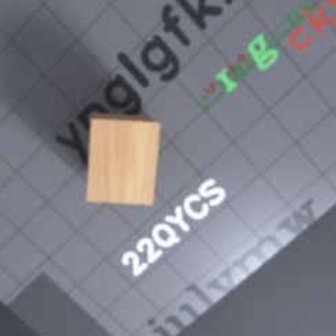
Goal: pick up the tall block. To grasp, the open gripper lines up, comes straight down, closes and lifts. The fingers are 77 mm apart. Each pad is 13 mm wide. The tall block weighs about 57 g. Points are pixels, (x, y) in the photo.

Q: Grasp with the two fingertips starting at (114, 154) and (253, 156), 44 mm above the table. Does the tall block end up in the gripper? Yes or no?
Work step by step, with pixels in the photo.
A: Way in: a finger hits the tall block at (116, 172).
Answer: No
